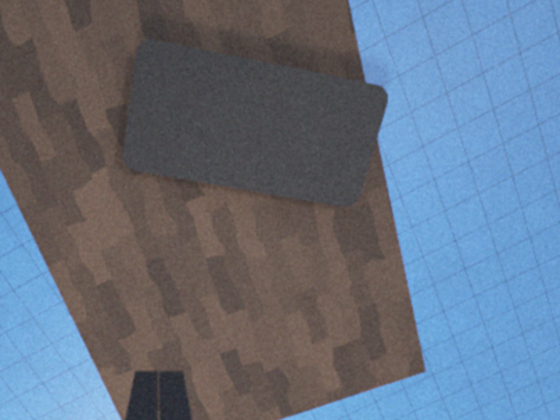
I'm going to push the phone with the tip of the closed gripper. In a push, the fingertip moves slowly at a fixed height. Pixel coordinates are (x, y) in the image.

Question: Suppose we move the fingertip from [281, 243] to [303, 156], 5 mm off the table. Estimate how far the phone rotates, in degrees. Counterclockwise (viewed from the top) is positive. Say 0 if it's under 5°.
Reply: 20

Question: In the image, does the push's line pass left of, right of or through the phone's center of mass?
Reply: Right of it

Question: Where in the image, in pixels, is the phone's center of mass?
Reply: [252, 129]

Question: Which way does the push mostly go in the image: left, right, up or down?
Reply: up
